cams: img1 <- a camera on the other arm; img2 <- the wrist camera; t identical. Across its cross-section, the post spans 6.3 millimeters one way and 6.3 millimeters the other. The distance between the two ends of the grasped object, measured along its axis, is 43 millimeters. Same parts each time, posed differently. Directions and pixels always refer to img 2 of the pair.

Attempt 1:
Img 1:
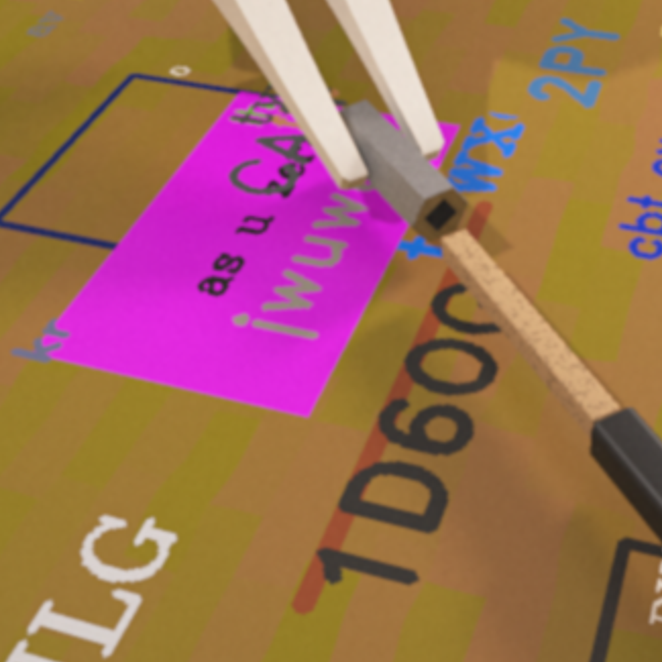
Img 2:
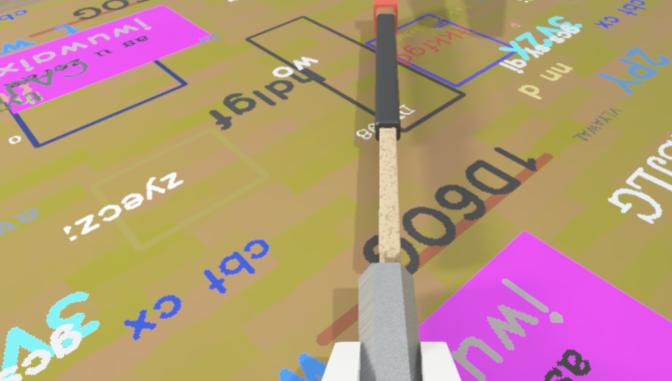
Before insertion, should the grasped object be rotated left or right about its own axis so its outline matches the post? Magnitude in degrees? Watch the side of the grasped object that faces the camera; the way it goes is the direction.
left, 31°
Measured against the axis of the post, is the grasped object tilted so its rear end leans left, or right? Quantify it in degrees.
right, 2°
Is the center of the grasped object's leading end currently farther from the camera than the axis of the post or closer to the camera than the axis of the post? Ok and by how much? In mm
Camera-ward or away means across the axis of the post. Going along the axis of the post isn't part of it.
closer, 2 mm
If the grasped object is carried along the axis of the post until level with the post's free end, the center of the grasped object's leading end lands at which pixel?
(385, 257)

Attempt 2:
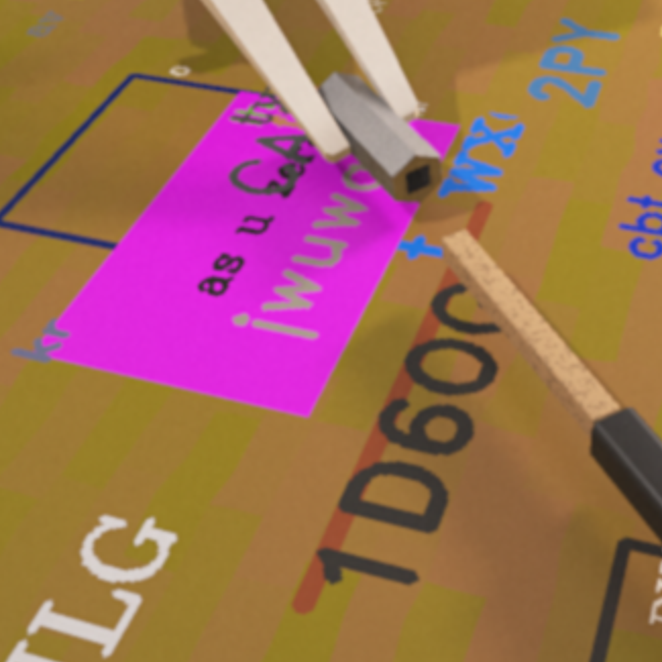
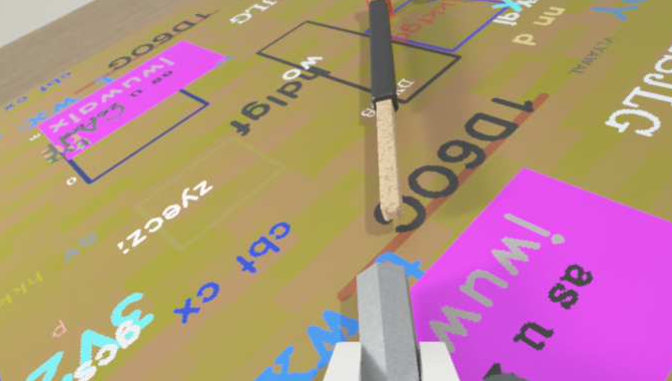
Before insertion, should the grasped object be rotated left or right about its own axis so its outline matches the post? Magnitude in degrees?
left, 2°
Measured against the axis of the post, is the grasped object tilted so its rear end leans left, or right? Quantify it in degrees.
right, 3°
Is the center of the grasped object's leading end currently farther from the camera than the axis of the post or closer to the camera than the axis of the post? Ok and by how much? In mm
farther, 1 mm
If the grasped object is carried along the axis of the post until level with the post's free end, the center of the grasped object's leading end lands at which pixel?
(380, 217)

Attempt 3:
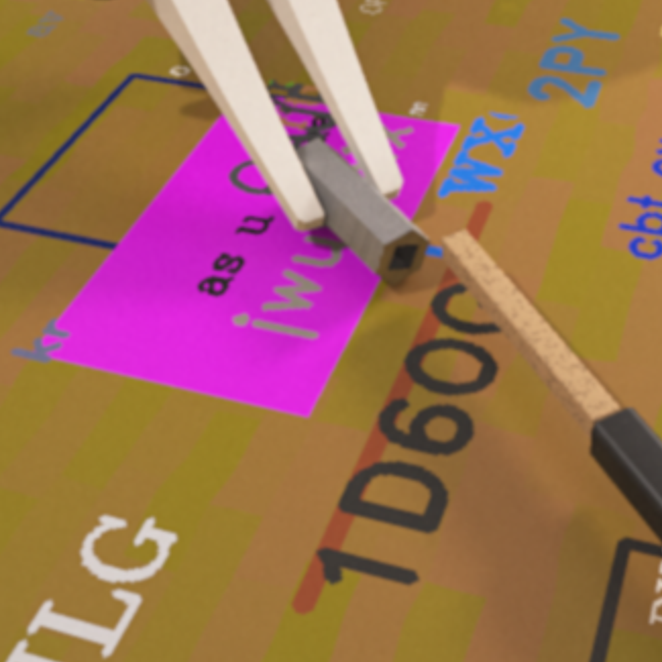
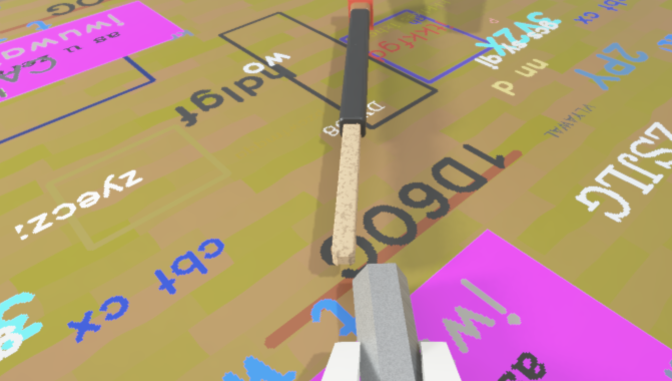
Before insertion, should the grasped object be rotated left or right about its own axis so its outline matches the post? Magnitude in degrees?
right, 24°
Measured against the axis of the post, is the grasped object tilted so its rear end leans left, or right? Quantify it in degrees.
right, 6°
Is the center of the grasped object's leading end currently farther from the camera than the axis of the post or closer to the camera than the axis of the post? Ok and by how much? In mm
farther, 3 mm
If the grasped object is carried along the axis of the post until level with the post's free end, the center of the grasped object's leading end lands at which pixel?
(379, 267)

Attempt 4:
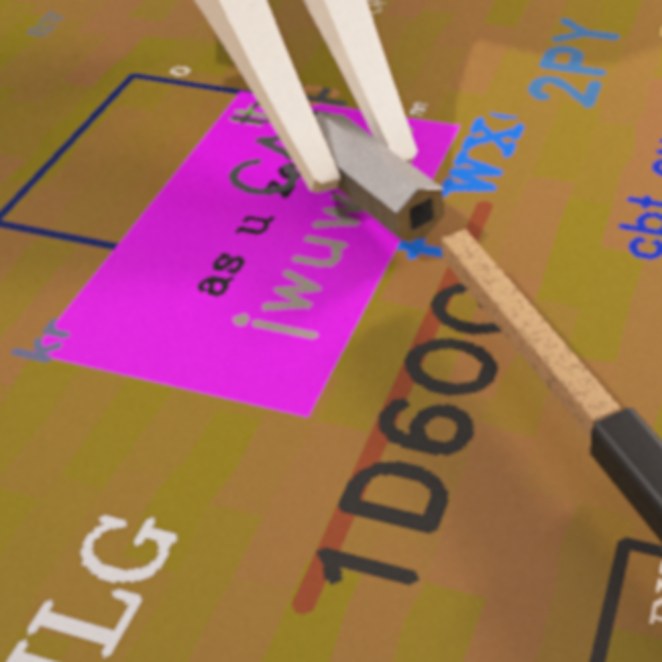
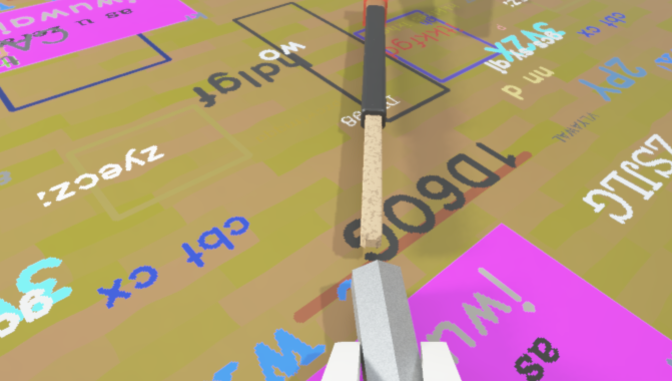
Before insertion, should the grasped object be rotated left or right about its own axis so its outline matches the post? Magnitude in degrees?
left, 1°
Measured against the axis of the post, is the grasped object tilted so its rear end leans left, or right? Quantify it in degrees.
right, 9°
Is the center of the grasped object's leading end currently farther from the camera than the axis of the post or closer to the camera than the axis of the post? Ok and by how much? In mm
0 mm
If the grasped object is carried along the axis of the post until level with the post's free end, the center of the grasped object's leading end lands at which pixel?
(375, 243)

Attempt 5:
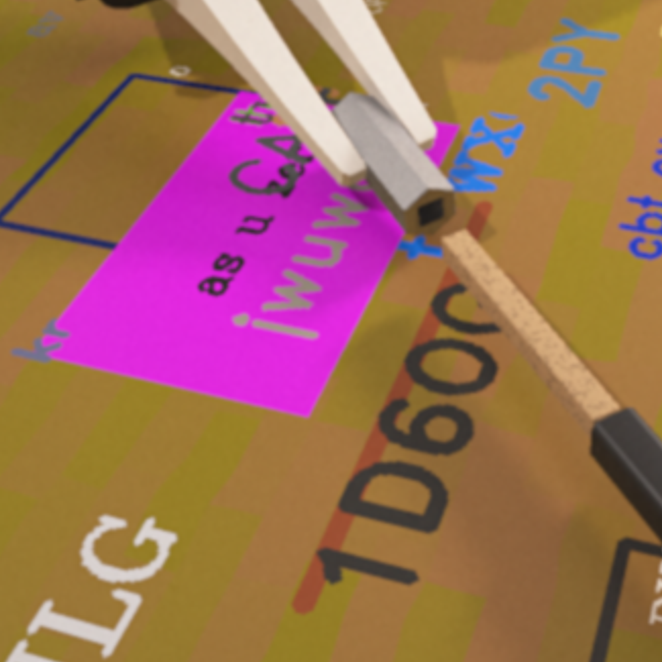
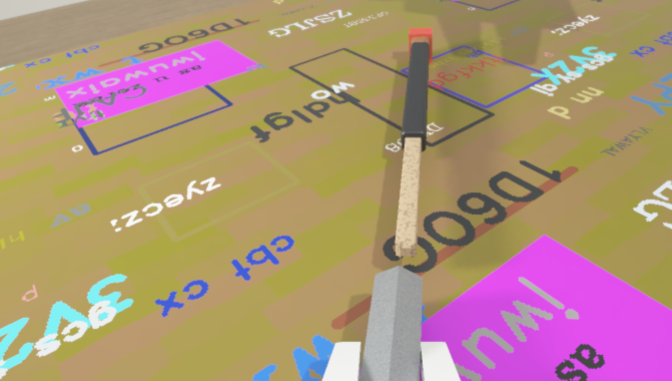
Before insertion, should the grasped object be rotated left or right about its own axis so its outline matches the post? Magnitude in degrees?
left, 3°
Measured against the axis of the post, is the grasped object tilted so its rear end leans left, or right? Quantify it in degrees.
0°
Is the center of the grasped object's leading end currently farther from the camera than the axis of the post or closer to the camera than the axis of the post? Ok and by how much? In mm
farther, 1 mm
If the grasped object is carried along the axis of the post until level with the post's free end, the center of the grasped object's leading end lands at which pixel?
(401, 254)

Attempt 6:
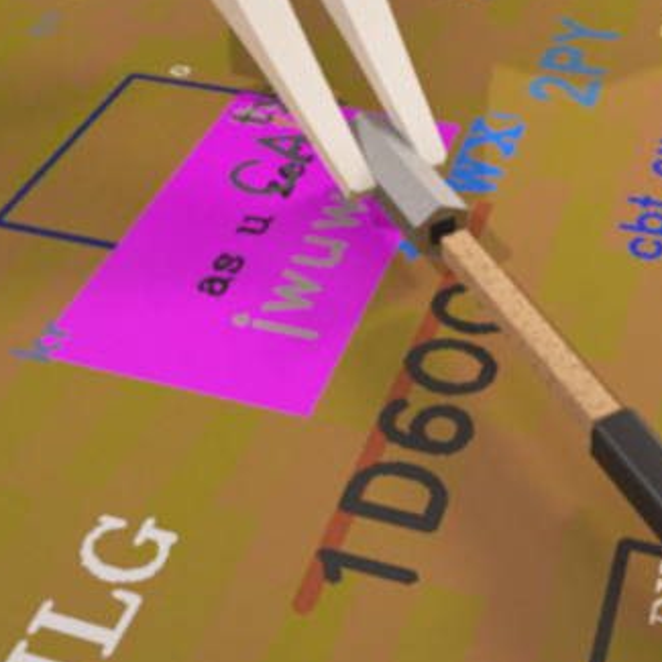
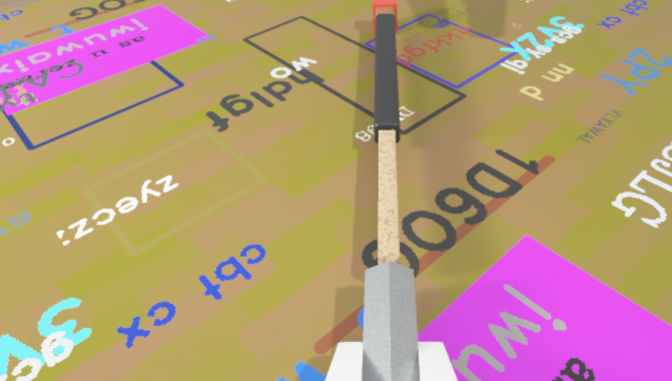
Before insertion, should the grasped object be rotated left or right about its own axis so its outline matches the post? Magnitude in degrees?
0°
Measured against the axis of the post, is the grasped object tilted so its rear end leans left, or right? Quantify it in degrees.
0°
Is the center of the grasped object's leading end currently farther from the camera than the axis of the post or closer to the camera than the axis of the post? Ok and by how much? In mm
0 mm
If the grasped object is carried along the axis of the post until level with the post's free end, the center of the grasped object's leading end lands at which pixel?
(389, 266)
